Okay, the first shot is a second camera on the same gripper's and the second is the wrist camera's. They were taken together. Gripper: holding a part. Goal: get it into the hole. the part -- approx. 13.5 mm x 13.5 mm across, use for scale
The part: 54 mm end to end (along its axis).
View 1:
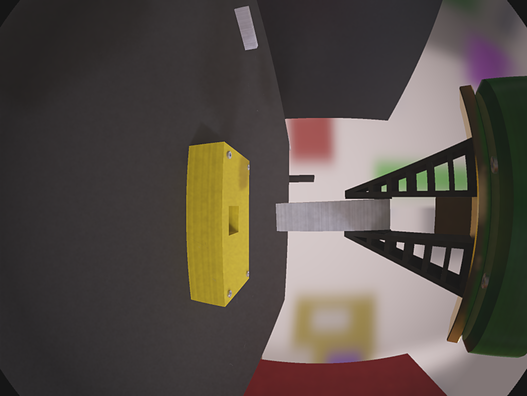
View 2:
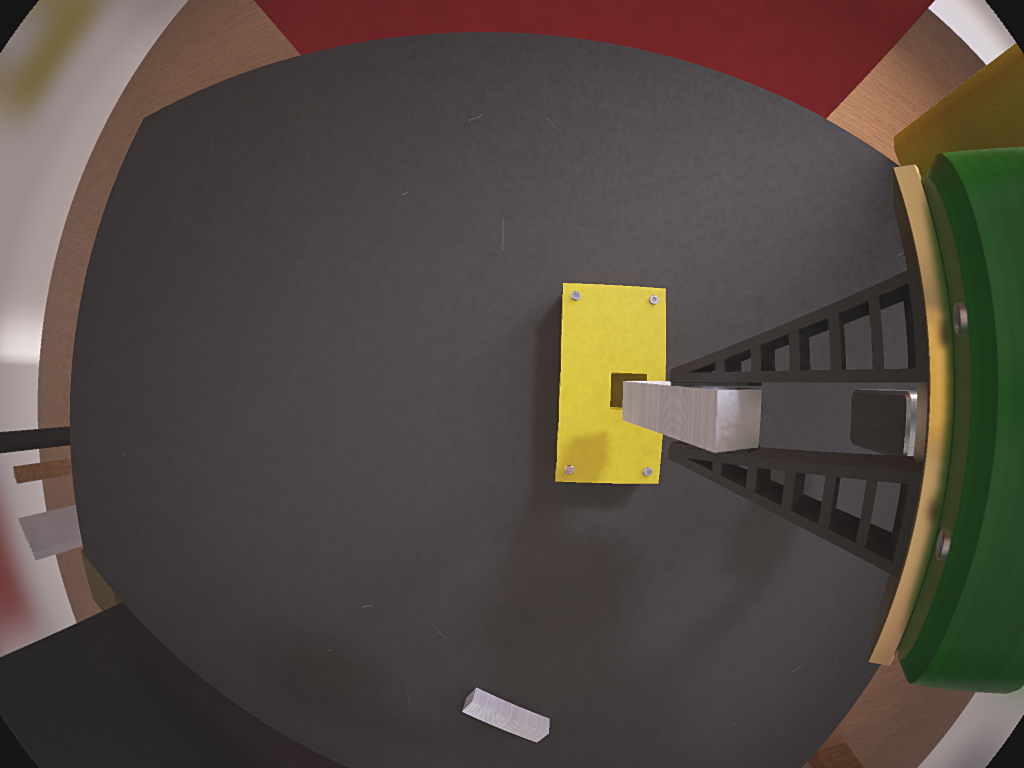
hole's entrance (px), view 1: [234, 219]
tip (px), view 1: [280, 216]
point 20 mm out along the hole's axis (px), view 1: [269, 220]
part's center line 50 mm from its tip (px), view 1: [379, 213]
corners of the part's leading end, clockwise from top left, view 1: [275, 203], [284, 202], [285, 227], [276, 231]
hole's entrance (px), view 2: [628, 391]
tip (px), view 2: [640, 400]
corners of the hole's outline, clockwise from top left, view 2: [611, 372], [647, 373], [645, 410], [609, 409]
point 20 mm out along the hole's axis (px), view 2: [639, 392]
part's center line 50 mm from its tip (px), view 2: [728, 418]
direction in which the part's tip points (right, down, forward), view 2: [-0.10, -0.04, 0.99]
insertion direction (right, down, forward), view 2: [0.11, 0.00, 0.99]
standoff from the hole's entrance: 26 mm
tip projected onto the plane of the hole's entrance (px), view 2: [626, 397]
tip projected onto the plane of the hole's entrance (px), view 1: [234, 215]
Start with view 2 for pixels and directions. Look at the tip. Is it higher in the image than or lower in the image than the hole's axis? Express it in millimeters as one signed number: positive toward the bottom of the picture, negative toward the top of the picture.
2
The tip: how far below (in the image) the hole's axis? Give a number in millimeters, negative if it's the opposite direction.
2
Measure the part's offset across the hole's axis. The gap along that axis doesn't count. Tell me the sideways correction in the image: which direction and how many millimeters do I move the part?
Right, 1 mm
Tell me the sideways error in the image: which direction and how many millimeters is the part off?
Left, 1 mm
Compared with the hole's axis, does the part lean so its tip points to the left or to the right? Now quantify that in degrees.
left, 12.4°
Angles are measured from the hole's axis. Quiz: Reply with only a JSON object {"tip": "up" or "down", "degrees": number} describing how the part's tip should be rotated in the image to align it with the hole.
{"tip": "down", "degrees": 2.5}
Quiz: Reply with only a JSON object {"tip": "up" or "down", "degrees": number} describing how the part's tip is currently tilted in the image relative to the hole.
{"tip": "up", "degrees": 2.5}
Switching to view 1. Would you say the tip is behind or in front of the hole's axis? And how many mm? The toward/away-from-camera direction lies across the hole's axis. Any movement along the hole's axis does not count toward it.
behind, 1 mm
